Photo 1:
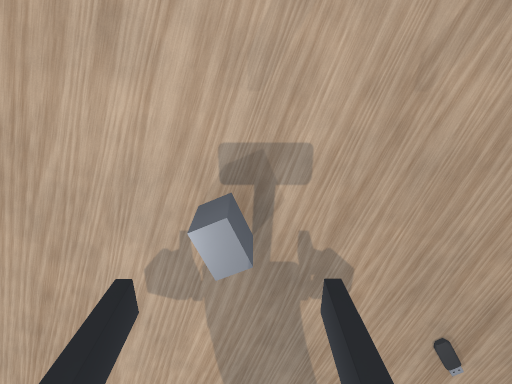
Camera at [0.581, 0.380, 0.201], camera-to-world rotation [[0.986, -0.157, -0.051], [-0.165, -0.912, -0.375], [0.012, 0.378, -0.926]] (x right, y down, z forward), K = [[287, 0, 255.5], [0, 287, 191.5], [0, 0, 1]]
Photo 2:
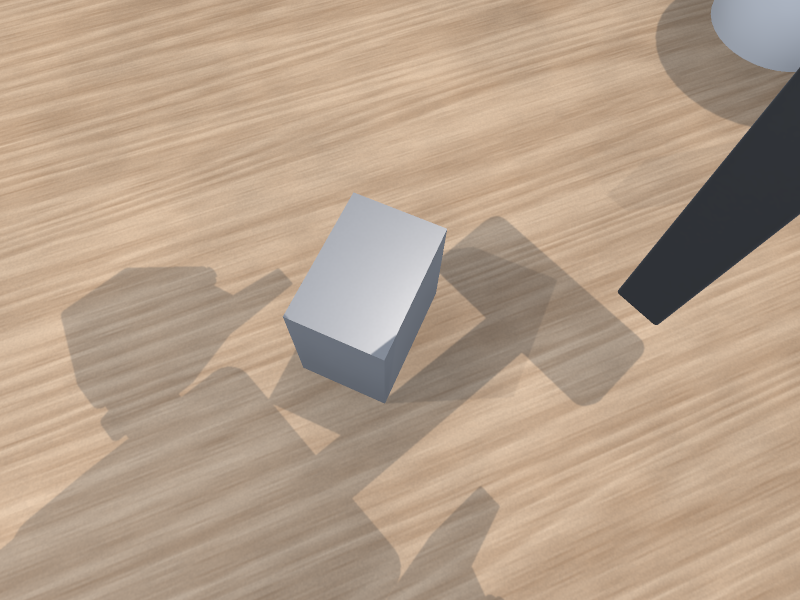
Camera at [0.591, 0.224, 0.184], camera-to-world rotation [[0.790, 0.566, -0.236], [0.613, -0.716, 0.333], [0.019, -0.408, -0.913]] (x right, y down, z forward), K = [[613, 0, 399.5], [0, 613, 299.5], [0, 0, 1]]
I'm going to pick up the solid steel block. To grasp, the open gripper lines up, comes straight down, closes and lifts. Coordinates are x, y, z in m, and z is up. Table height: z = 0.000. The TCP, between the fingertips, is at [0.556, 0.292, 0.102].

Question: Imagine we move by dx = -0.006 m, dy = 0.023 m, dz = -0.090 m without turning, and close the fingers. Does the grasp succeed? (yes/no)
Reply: no
